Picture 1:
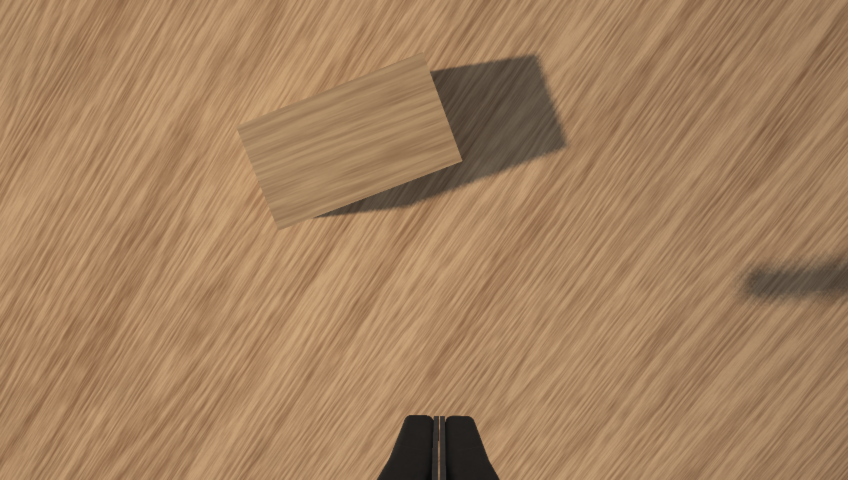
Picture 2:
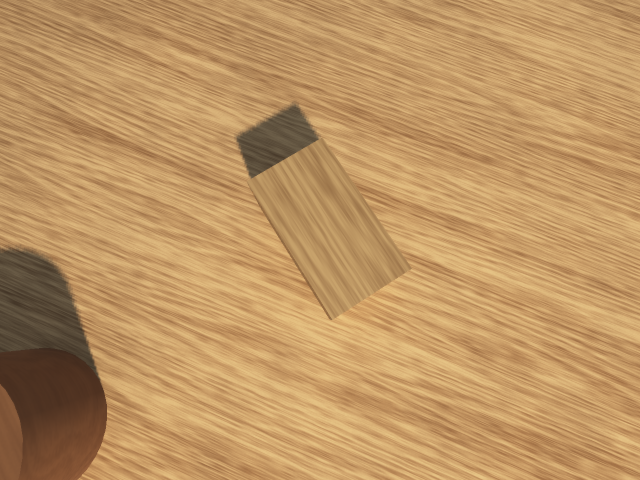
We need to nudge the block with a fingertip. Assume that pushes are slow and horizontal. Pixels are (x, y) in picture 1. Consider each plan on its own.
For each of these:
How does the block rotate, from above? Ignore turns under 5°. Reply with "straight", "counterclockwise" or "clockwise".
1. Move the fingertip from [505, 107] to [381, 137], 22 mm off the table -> straight
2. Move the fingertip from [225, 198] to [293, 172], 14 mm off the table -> straight
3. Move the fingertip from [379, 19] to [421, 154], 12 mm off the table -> clockwise
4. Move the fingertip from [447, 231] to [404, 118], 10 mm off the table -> counterclockwise
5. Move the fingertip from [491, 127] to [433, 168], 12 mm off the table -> clockwise
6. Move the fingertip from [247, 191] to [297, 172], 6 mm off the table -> straight
